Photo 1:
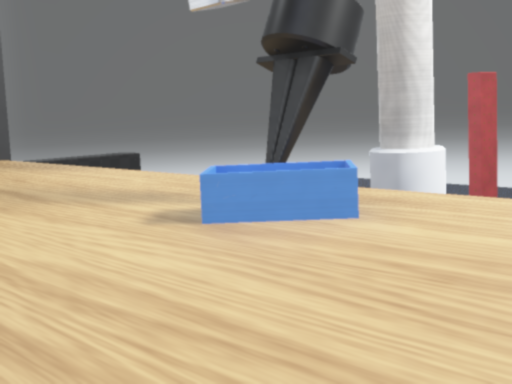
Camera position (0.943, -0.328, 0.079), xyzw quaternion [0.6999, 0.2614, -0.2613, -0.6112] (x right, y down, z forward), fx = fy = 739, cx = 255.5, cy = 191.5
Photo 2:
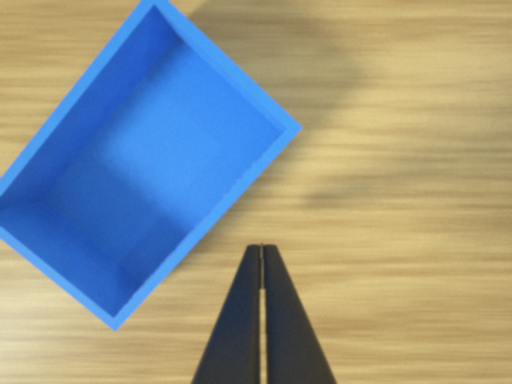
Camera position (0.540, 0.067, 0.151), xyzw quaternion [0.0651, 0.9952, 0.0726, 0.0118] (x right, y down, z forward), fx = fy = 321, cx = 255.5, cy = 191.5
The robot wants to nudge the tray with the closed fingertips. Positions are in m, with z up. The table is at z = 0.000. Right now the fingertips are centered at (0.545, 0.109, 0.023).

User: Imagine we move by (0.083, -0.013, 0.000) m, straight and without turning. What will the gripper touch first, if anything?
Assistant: The tray
